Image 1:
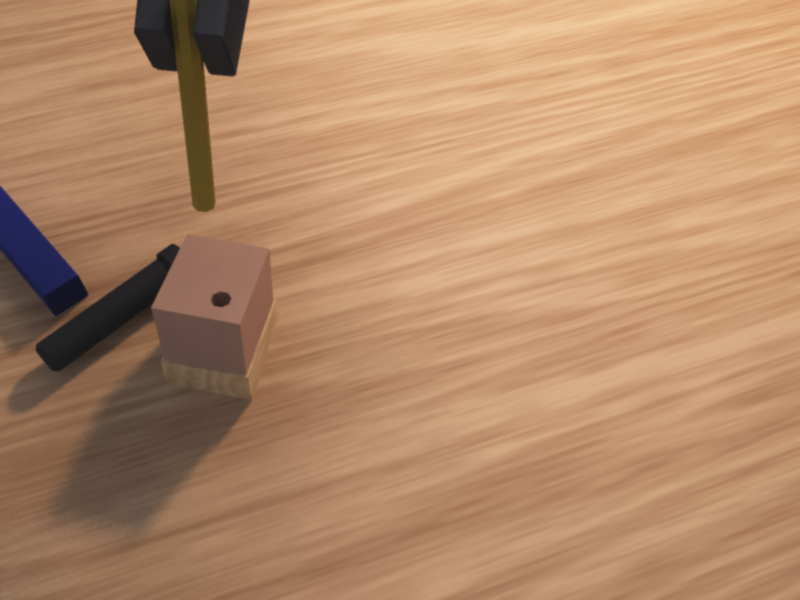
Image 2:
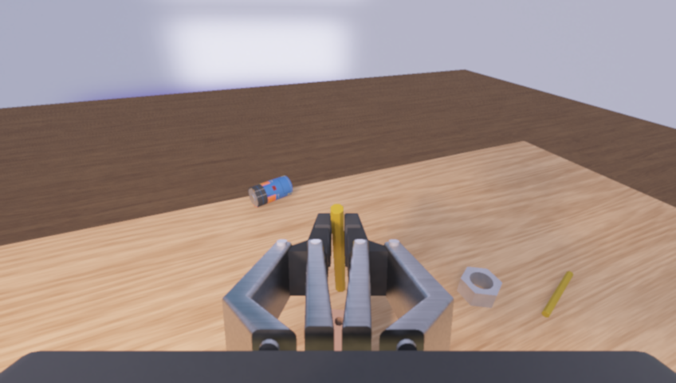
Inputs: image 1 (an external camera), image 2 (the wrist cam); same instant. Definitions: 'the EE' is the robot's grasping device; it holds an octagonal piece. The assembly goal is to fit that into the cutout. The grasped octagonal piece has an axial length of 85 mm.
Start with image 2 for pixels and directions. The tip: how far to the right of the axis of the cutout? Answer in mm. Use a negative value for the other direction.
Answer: +1.0
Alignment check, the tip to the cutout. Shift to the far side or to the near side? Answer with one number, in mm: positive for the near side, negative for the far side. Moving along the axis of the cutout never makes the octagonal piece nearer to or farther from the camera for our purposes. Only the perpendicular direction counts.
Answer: -0.2
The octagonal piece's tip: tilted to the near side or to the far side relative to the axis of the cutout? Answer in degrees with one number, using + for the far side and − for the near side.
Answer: +2
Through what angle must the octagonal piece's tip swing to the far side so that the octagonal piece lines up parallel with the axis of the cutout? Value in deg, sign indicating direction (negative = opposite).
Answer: -2
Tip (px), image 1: (204, 205)
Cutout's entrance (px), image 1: (220, 299)
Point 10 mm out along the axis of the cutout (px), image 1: (218, 282)
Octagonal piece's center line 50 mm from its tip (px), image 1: (192, 81)
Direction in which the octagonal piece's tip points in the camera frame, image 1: [-0.10, 0.67, 0.73]
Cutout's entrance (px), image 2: (339, 321)
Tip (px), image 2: (340, 287)
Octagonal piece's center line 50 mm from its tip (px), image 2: (338, 246)
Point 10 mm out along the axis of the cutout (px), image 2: (339, 315)
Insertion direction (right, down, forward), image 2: [0.00, 0.76, 0.66]
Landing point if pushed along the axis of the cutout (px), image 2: (340, 321)
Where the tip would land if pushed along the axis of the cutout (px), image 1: (218, 298)
